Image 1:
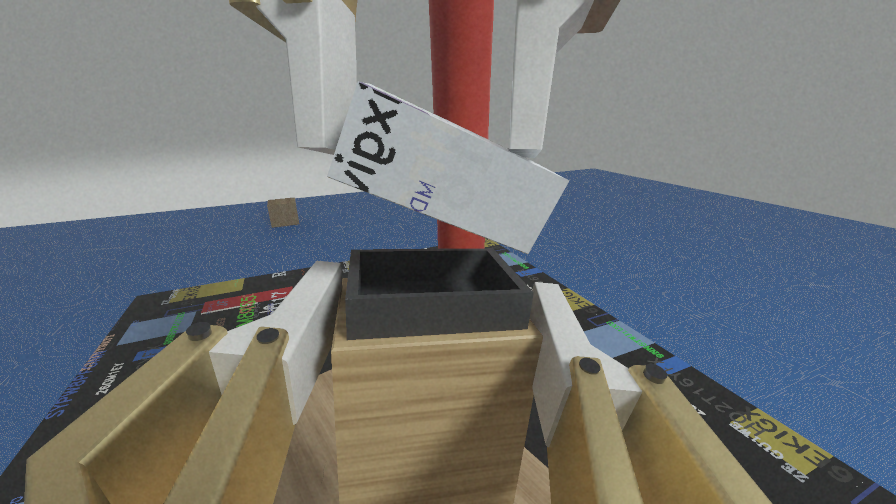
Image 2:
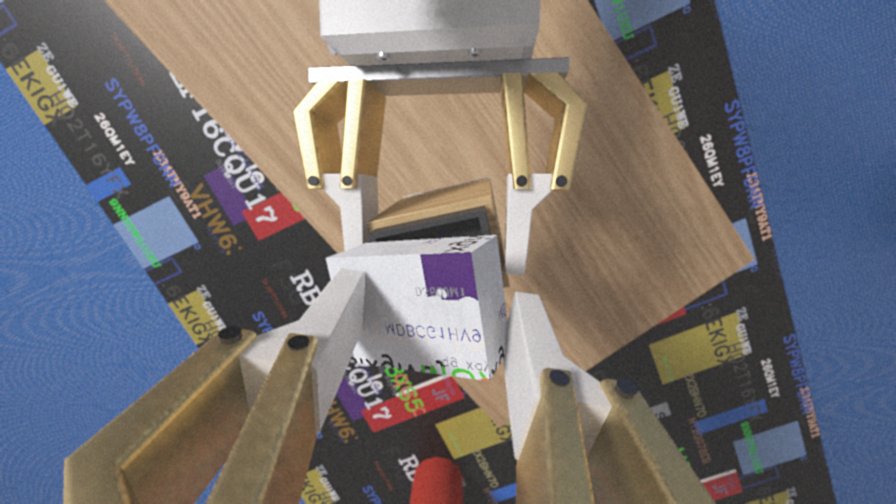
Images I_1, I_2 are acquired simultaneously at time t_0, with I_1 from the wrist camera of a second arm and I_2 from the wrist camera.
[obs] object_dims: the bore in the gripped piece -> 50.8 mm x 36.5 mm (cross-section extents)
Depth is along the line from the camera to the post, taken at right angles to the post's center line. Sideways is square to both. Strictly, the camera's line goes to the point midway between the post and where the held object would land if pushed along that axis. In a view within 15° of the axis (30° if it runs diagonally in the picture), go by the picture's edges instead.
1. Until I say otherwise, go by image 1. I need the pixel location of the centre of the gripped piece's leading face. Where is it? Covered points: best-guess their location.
(429, 197)
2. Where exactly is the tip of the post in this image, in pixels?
(433, 268)
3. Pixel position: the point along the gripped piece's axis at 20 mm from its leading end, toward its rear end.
(457, 131)
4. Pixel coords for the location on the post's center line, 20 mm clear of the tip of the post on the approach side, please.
(437, 203)
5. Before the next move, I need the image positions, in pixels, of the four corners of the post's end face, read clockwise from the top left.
(351, 249), (492, 248), (533, 292), (345, 299)
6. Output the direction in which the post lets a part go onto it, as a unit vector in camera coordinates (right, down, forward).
[-0.07, 0.94, 0.35]
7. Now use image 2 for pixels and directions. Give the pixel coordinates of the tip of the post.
(434, 263)
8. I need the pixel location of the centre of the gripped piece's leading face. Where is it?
(434, 291)
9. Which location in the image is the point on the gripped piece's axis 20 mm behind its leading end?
(404, 313)
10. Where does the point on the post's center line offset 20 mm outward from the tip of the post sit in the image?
(427, 281)
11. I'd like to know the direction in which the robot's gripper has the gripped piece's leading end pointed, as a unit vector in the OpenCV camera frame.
[0.44, -0.26, 0.86]
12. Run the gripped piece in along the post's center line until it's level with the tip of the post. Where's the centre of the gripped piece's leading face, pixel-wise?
(440, 271)
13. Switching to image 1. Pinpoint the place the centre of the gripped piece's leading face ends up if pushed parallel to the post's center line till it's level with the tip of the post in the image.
(425, 263)
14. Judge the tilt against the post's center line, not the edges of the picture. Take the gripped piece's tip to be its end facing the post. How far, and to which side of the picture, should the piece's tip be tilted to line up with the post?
20° to the right
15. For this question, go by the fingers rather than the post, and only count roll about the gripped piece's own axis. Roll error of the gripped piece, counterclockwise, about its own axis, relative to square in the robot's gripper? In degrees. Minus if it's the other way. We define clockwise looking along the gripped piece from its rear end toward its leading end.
18
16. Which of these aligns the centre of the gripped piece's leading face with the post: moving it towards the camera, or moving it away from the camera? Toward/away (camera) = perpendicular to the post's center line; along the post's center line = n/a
Towards
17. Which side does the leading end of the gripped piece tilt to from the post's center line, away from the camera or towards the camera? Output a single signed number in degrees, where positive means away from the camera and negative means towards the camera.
1
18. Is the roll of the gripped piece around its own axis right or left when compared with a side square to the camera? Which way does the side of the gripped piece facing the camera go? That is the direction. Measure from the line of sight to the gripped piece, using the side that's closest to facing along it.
Right
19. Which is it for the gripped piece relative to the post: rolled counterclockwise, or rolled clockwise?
Clockwise
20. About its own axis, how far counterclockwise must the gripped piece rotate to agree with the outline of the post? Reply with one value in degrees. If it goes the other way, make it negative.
3
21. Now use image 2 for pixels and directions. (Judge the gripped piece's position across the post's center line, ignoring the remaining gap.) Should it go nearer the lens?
Yes
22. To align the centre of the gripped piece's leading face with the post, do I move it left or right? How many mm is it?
Left, 4 mm
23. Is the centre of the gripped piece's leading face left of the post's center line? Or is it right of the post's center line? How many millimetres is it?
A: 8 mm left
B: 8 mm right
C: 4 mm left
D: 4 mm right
D
